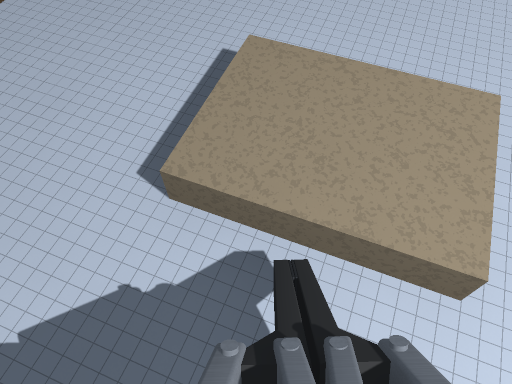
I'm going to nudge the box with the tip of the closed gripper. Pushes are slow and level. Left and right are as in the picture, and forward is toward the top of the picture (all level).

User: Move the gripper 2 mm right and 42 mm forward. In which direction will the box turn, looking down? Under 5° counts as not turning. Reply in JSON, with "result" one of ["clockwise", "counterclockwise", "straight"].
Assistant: {"result": "clockwise"}

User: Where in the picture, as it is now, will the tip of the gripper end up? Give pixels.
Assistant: (290, 187)

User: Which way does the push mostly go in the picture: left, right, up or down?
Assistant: up

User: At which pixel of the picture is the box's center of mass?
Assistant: (338, 146)
